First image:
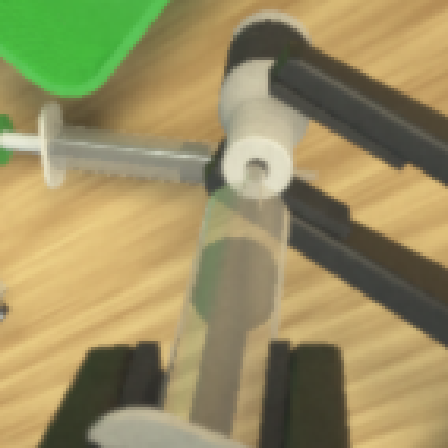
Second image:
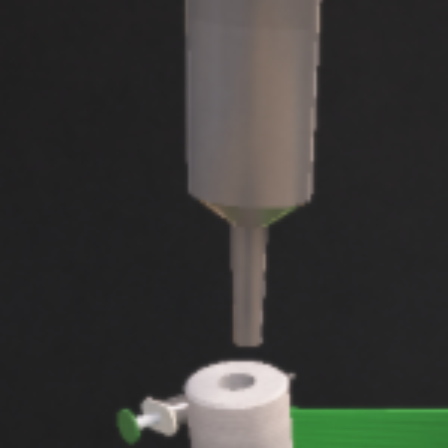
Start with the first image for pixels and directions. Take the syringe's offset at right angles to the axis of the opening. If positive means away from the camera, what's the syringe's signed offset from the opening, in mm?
-1.7 mm
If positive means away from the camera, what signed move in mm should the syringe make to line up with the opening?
+1.7 mm
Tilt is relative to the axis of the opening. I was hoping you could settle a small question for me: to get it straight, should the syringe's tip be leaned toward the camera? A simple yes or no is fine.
Yes
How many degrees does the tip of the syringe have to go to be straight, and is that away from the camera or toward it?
6°, toward the camera
